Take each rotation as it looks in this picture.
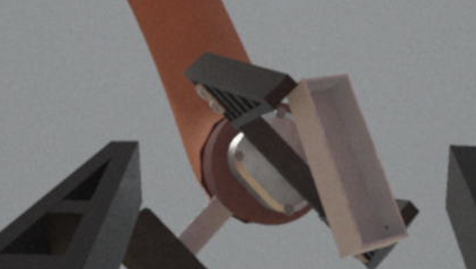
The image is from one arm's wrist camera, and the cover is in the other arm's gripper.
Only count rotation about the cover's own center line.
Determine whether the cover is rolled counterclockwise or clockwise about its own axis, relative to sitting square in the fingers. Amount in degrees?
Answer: 32 deg clockwise
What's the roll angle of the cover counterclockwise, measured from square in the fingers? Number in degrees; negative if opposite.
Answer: -32
